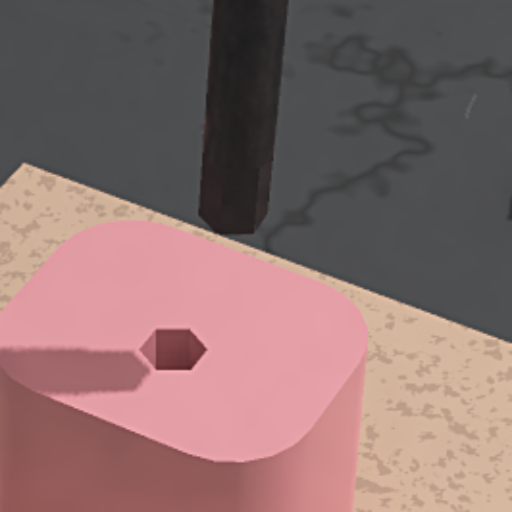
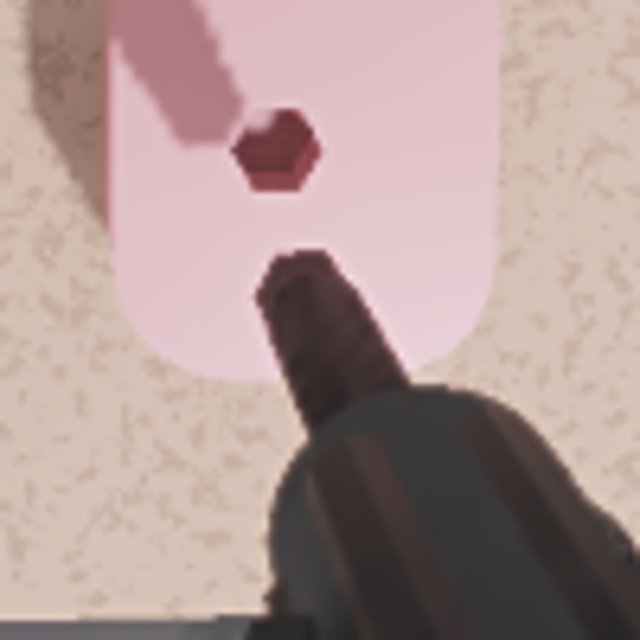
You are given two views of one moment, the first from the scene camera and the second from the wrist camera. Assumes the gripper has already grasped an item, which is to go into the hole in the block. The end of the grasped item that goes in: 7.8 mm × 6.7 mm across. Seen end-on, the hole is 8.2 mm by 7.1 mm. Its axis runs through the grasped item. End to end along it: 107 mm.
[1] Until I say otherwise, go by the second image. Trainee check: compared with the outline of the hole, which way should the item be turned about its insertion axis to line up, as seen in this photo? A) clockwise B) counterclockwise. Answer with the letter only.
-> A
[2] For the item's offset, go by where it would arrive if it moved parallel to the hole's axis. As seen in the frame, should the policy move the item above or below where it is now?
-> Above
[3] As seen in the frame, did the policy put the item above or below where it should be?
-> Below
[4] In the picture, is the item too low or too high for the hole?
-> It's too low in the picture.
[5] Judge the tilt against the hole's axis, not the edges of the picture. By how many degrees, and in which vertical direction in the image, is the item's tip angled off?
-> 2° up
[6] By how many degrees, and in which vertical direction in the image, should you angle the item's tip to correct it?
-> 2° down
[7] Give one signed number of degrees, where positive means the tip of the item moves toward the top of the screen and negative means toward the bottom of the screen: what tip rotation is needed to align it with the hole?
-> -2
